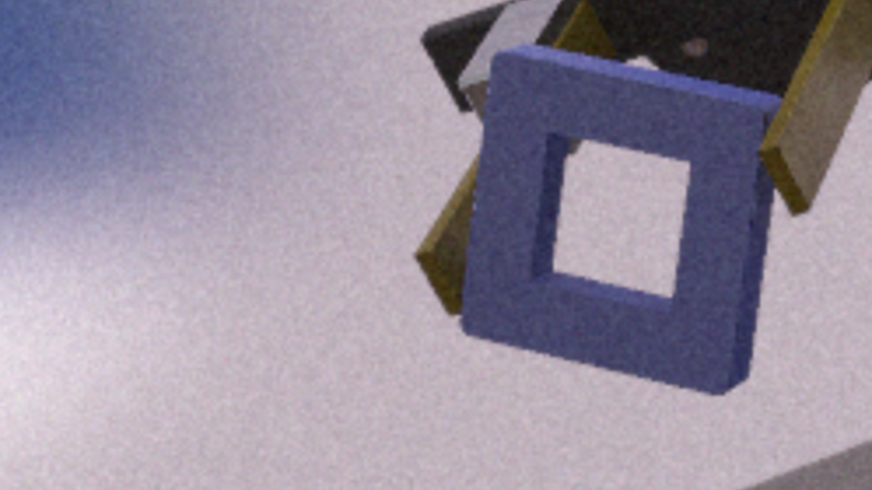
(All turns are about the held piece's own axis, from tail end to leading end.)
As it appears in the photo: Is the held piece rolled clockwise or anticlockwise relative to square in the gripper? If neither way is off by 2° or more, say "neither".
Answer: clockwise
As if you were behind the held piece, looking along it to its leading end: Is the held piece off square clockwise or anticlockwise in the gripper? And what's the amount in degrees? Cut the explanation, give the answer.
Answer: 27° anticlockwise
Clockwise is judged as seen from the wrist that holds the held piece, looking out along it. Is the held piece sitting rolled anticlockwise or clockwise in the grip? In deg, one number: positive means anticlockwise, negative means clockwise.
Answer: +27
